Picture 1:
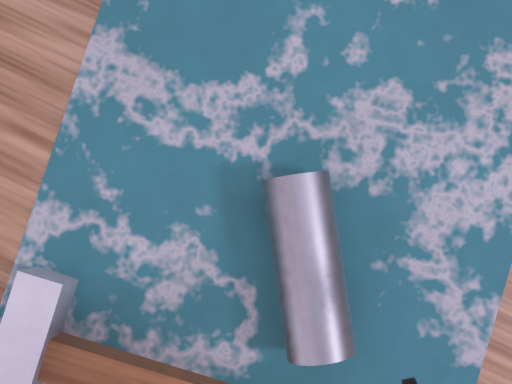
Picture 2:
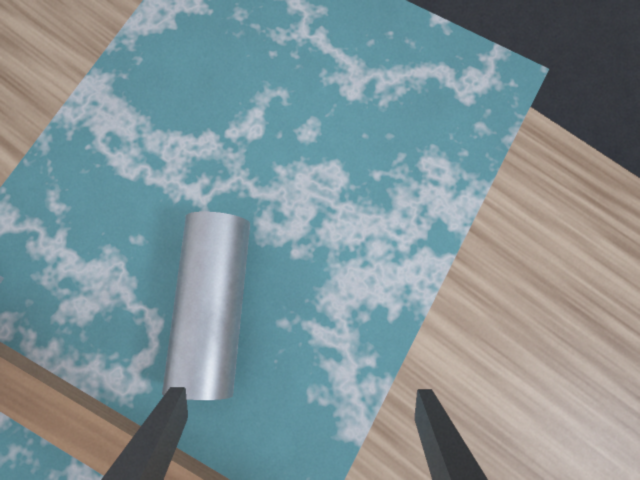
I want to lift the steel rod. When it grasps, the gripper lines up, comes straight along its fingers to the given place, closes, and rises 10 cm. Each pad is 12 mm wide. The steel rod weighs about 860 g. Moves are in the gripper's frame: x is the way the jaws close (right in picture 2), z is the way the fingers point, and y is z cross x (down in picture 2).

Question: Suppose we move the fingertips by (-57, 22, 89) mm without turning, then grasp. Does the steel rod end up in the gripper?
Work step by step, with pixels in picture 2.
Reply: Open fingertips: (130, 326) and (269, 327)
Their height above the table: 35 mm
Way in: clear.
The fingers overlap it by 7 mm from their tips.
They meet a corner or a slope.
That's too steep for friction to hold.
Answer: No
